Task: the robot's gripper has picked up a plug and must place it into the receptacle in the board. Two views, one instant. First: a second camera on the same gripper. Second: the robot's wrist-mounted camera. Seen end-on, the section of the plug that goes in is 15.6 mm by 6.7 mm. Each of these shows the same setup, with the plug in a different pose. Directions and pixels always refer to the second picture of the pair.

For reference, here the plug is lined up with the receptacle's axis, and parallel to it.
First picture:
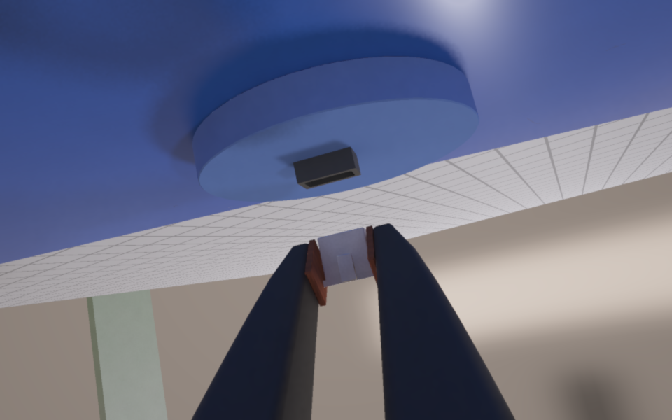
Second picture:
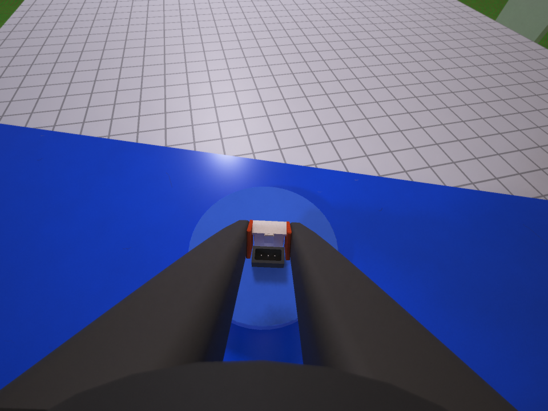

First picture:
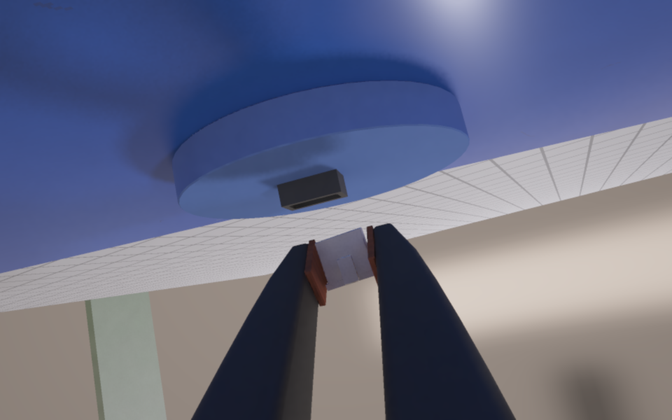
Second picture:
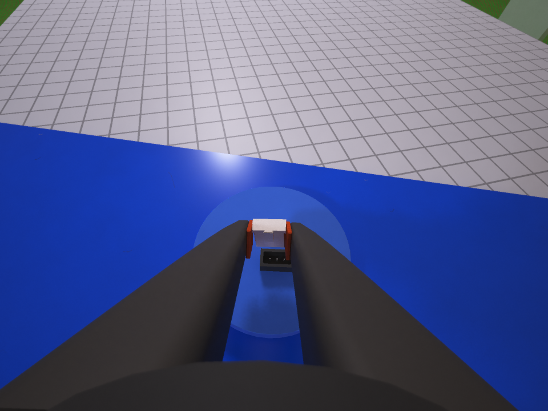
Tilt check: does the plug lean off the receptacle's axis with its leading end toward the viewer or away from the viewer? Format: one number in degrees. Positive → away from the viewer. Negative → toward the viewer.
-6

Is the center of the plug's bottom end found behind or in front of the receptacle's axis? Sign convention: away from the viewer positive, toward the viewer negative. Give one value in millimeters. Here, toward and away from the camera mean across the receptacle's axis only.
3.8

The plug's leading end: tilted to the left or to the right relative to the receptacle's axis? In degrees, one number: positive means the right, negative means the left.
6
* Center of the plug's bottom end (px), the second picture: [270, 242]
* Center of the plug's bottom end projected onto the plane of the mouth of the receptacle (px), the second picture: [270, 251]

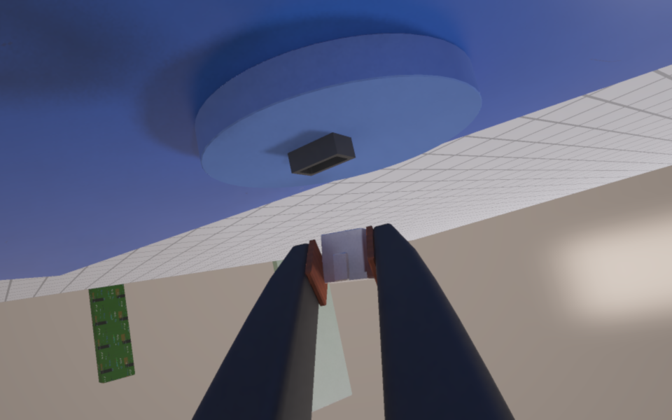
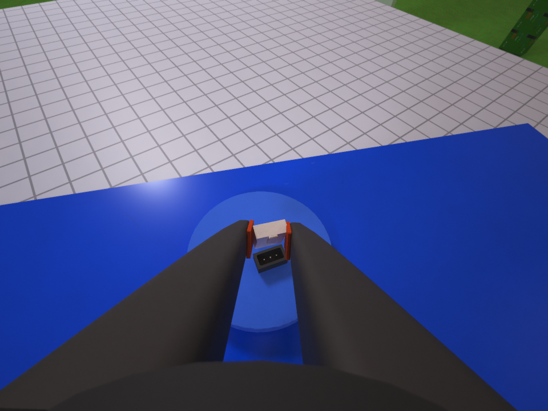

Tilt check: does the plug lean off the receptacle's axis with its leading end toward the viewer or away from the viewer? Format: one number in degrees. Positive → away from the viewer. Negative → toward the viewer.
4

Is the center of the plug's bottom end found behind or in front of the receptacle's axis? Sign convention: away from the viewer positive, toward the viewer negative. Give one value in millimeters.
-0.9

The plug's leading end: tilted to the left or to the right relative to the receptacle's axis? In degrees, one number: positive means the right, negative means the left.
-7
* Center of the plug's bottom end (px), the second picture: [266, 240]
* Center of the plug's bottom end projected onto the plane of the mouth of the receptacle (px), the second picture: [266, 257]

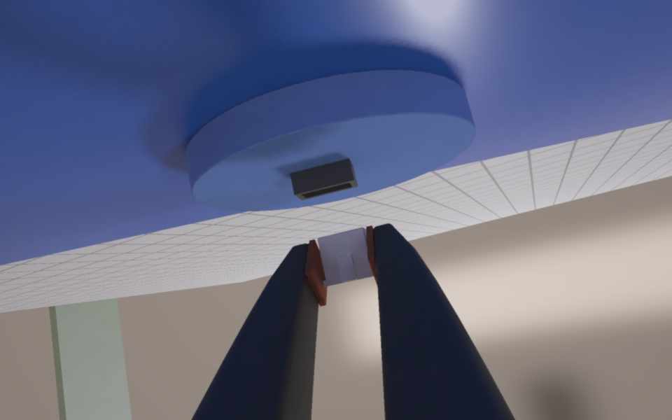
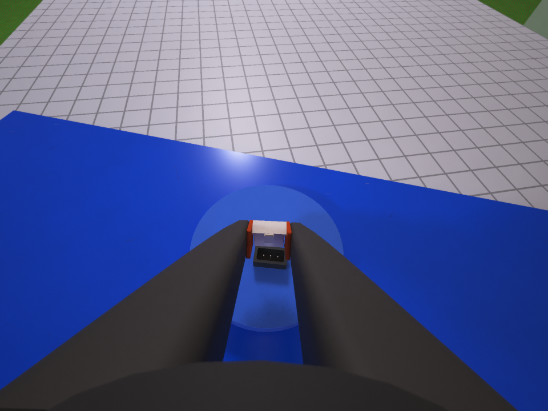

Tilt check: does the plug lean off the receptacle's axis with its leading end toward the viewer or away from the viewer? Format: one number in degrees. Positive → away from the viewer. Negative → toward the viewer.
0

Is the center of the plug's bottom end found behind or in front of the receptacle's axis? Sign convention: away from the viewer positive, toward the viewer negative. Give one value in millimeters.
1.8

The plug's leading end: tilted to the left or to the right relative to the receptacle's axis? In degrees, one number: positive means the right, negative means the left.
0
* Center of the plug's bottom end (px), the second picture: [268, 241]
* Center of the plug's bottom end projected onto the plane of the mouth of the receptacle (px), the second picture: [268, 251]

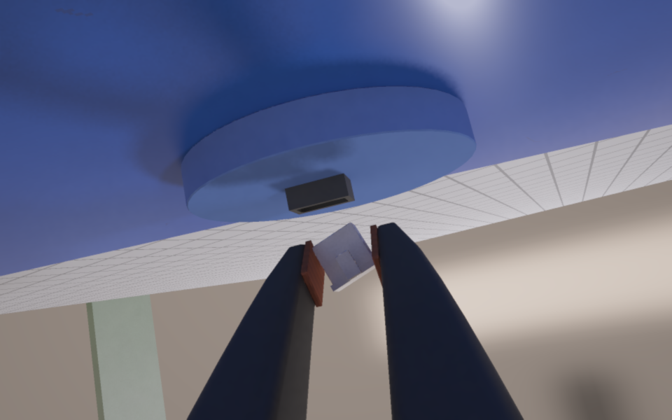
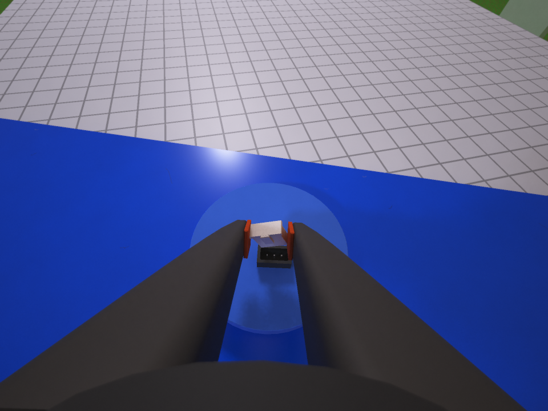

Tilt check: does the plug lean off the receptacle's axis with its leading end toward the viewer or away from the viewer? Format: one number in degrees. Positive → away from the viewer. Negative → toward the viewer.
5

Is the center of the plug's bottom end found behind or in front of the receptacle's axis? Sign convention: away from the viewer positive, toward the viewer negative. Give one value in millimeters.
3.5

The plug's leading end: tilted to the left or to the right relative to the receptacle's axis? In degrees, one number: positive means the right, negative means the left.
20
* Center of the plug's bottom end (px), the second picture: [274, 240]
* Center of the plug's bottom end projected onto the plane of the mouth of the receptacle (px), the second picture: [273, 248]

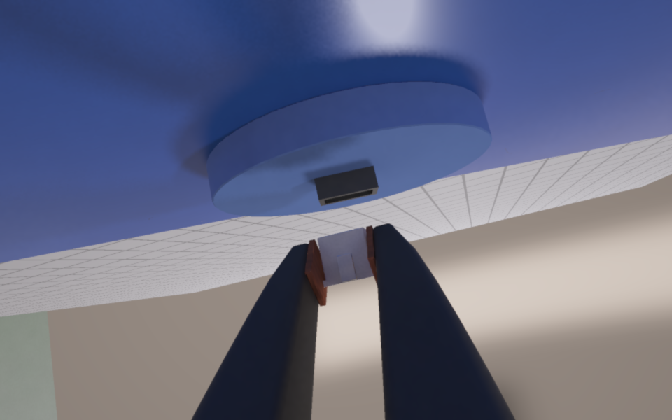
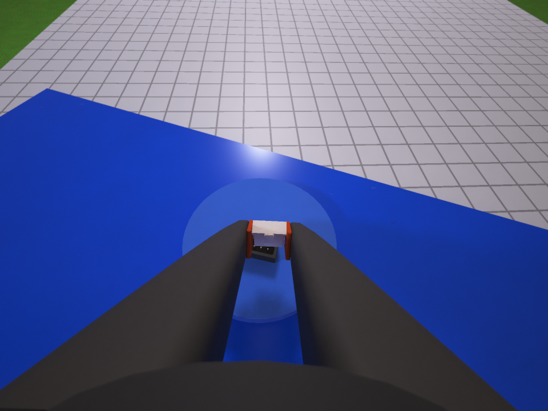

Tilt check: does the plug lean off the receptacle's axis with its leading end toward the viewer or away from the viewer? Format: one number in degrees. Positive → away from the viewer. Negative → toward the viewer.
0

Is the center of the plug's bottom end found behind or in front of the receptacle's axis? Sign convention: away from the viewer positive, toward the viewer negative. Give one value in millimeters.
-2.2

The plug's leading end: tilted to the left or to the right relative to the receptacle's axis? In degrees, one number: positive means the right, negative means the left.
0
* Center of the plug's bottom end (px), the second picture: [268, 241]
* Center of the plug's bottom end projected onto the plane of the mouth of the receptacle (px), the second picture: [268, 249]
